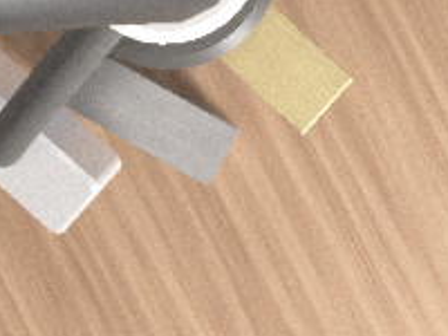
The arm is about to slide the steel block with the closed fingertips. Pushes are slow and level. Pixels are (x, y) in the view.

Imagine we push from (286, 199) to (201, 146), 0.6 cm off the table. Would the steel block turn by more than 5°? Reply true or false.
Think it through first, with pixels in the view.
In the view, it goes mostly left.
The center of mass is at (147, 113).
The push's line passes through the center of mass.
Pushing left, through the center of mass, slides it with almost no turn.
Answer: false
